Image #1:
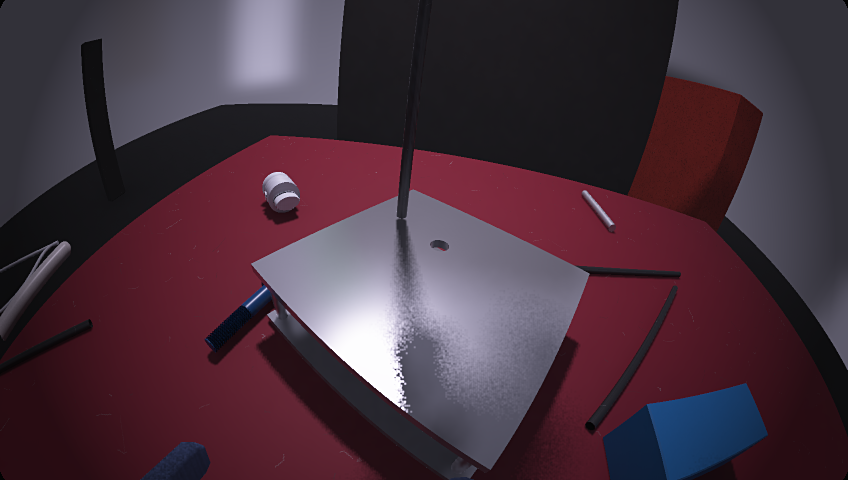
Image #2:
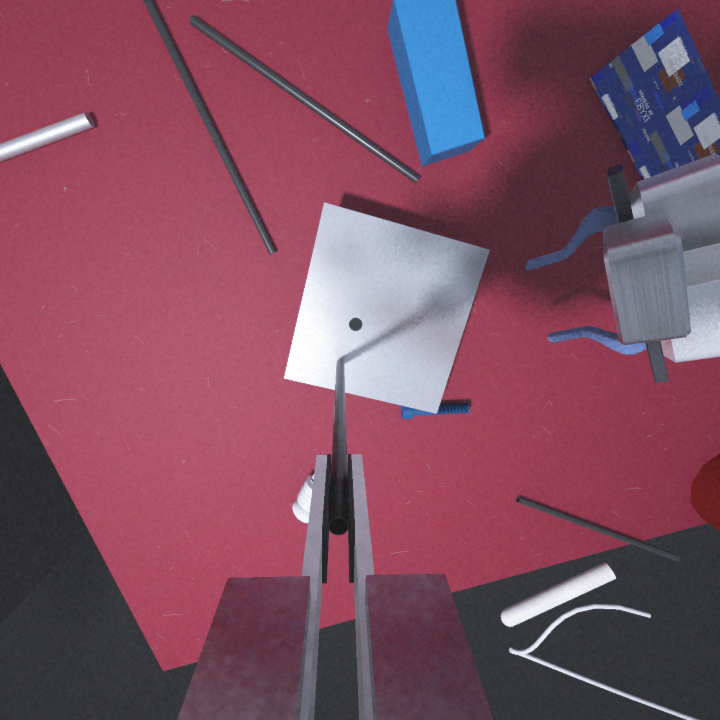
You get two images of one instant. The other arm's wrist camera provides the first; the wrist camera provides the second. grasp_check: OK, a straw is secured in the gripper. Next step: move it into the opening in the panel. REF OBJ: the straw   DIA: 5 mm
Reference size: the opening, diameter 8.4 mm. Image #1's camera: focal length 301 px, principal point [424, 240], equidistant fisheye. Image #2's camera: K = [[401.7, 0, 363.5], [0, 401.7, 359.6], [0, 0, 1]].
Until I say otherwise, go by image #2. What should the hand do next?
Shift the straw 9.7 mm right and 23.5 mm up in the image. Then guide it straight in.
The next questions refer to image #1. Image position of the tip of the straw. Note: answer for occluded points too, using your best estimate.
[401, 215]
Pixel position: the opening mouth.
[439, 245]
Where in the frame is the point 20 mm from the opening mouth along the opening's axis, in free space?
[447, 204]
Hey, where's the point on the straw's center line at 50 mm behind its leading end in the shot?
[412, 110]
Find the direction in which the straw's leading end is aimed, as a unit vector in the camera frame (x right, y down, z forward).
[-0.12, 0.82, 0.56]
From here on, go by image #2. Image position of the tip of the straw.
[340, 362]
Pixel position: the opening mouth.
[355, 324]
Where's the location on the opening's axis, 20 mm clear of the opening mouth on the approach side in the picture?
[356, 330]
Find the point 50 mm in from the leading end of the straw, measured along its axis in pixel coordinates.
[340, 388]
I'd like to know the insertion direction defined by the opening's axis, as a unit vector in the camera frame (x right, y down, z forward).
[-0.05, -0.24, 0.97]
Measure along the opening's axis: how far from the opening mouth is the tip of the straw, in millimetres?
2.4 mm
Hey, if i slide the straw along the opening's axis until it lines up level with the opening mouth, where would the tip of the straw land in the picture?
[340, 362]
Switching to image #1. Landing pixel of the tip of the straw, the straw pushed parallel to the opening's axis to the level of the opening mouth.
[401, 220]
